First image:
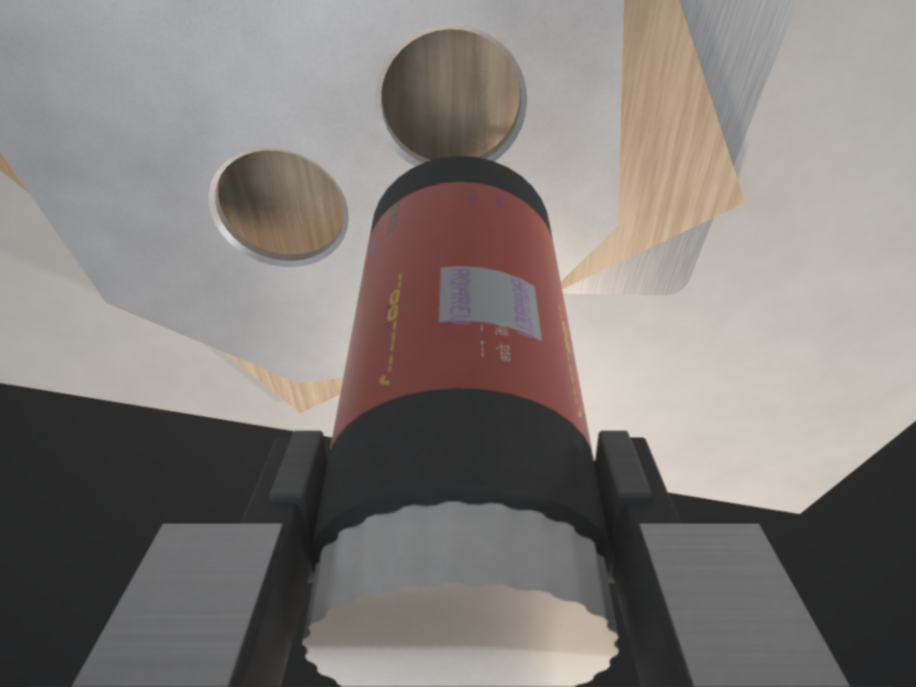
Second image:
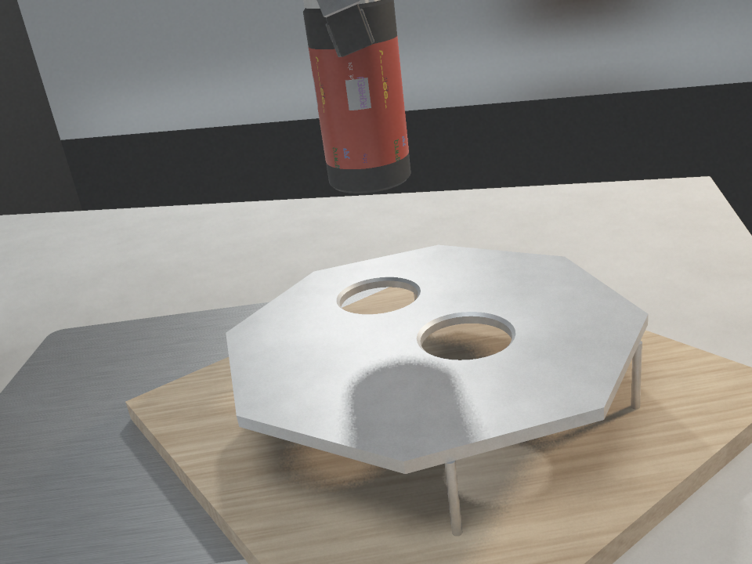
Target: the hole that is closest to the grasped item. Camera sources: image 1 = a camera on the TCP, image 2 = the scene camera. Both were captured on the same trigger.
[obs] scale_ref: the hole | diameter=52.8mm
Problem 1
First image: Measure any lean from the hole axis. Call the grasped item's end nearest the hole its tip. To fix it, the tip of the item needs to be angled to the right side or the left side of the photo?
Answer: It needs to be angled to the left side.
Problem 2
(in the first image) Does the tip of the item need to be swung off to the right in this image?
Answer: No.
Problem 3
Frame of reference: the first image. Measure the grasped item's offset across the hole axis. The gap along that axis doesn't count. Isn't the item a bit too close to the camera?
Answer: No
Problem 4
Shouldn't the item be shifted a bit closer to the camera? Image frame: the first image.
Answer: Yes
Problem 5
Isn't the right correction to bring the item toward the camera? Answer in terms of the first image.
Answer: Yes
